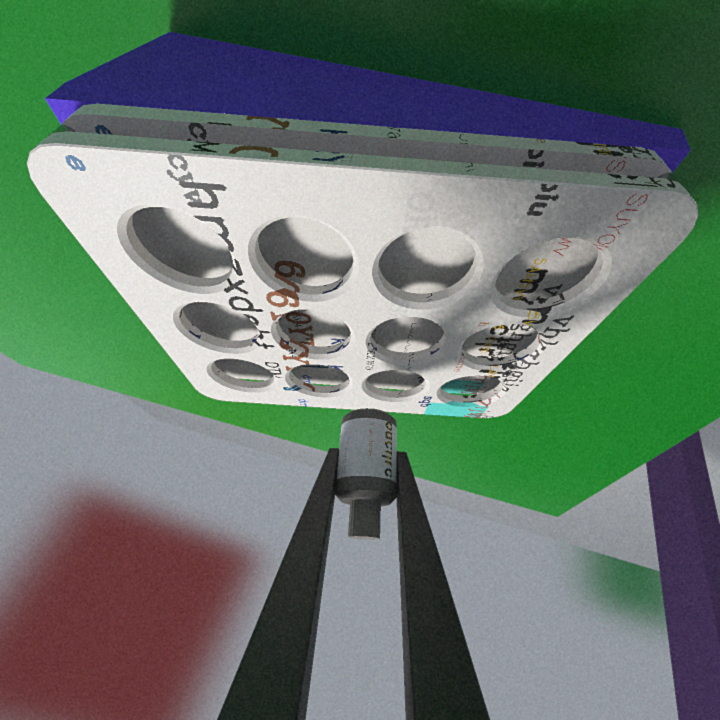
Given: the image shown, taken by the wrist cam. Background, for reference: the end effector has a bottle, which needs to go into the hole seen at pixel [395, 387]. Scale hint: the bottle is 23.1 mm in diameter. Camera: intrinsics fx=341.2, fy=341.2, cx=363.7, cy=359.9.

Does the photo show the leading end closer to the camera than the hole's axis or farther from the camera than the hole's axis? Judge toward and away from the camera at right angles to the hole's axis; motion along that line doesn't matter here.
Closer
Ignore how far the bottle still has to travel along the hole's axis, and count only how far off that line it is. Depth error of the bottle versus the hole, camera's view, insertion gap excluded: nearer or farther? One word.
nearer
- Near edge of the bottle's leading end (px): (368, 408)
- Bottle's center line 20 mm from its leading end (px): (367, 464)
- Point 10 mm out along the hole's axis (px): (395, 405)
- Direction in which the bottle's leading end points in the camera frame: [0.05, -0.84, 0.53]
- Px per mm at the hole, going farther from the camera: 0.9
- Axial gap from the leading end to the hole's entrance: 24 mm
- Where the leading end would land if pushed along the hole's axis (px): (371, 370)
